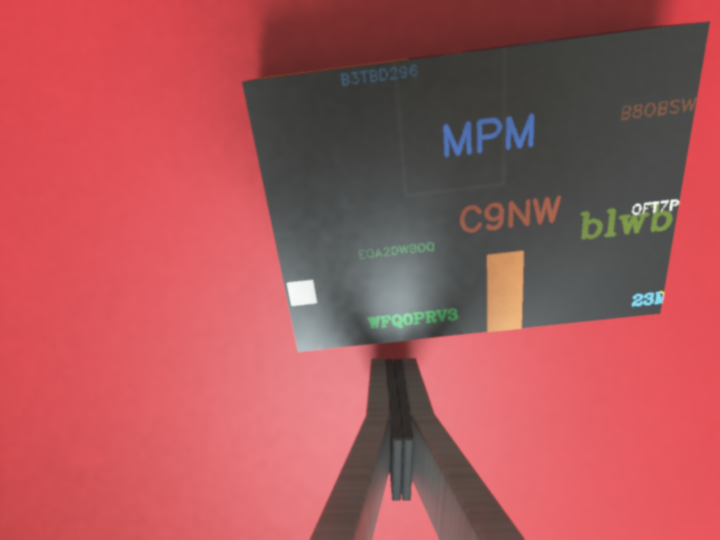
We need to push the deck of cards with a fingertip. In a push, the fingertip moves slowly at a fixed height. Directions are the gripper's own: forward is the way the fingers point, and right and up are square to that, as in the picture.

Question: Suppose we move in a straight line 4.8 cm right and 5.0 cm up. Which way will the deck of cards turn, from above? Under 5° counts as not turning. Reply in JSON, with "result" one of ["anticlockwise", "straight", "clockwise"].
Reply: {"result": "anticlockwise"}

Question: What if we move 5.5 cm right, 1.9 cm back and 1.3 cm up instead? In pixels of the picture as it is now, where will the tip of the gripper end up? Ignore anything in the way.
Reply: (609, 389)

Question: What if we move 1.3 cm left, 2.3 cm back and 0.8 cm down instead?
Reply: (350, 465)
